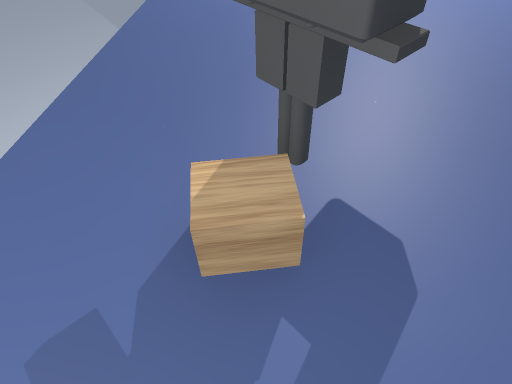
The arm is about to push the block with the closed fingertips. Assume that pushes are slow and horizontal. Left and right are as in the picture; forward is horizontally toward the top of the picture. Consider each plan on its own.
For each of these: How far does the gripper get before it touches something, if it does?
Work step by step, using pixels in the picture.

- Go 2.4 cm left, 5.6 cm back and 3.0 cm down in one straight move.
Path of the gripper's tip: [292, 156] to [251, 270]
Height above the table: 1.5 cm to -1.4 cm
After 1.6 cm, a finger hits the block at [285, 191].
Answer: About 1.6 cm

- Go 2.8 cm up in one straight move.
Path of the gripper's tip: [292, 156] to [295, 114]
Height above the table: 1.5 cm to 4.4 cm
Nothing is in the way.
Answer: All the way

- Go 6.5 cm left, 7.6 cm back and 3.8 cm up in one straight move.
Path of the gripper's tip: [292, 156] to [130, 217]
Height above the table: 1.5 cm to 5.3 cm
After 1.9 cm, a finger hits the block at [278, 154].
Answer: About 1.9 cm
